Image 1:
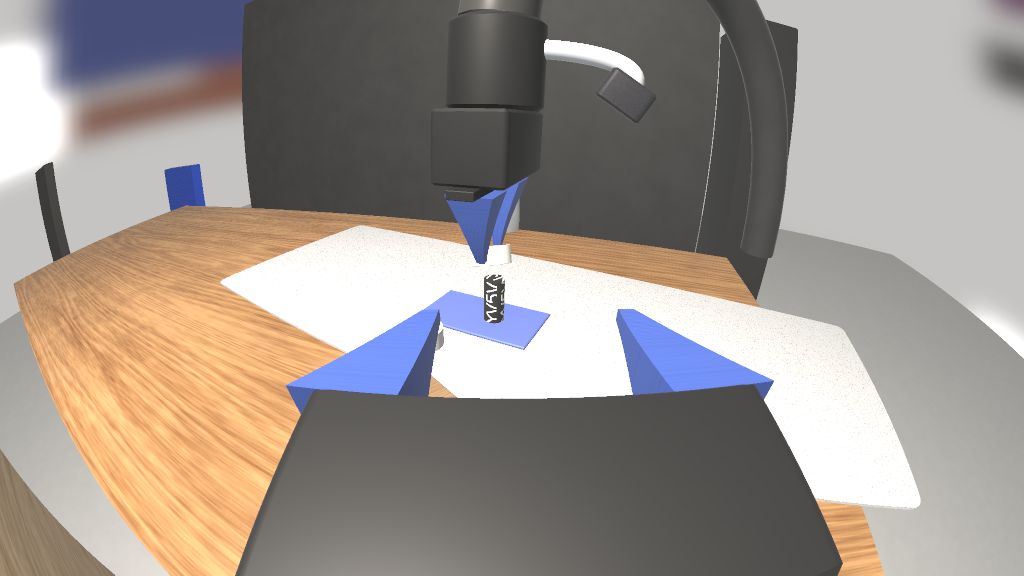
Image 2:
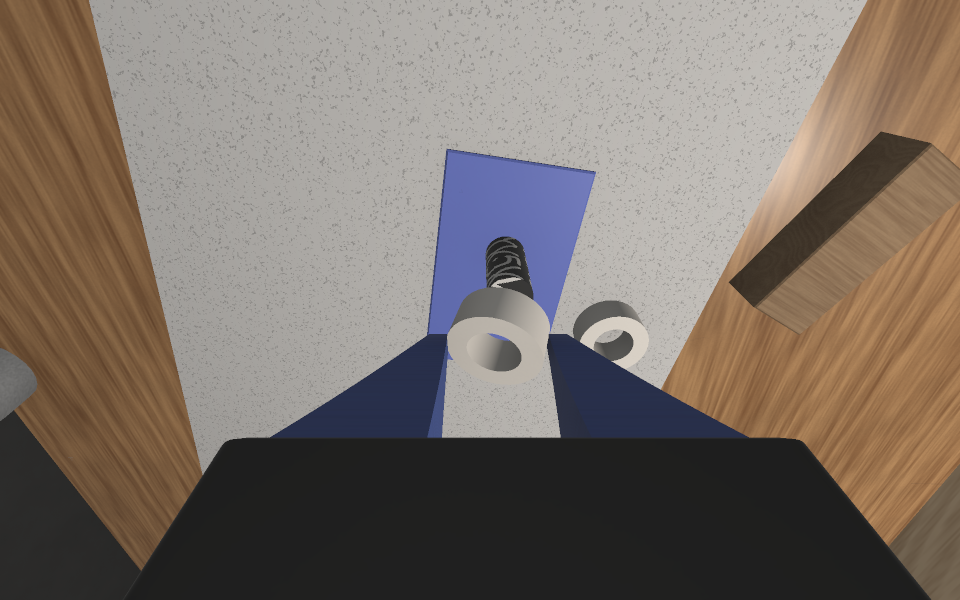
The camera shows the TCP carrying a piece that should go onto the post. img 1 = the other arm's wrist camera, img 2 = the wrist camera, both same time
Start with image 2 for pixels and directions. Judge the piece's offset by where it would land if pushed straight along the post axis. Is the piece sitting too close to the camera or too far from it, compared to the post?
Too far
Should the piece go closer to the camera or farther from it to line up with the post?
Closer
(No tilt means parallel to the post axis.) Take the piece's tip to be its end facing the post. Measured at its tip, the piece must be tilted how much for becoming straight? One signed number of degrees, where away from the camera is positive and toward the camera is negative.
+10°
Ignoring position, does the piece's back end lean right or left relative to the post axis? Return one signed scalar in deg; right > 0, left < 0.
-16
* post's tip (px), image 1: (494, 278)
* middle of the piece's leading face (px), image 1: (491, 264)
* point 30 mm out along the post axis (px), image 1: (495, 241)
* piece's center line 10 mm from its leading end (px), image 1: (490, 251)
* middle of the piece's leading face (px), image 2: (503, 322)
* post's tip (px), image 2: (510, 297)
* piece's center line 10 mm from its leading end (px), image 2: (496, 344)
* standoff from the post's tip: 10.5 mm
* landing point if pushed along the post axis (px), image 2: (502, 305)
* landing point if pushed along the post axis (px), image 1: (491, 276)
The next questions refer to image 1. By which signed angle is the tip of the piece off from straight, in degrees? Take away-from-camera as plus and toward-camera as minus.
-18°
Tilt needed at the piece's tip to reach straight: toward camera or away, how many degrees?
Away, 18°
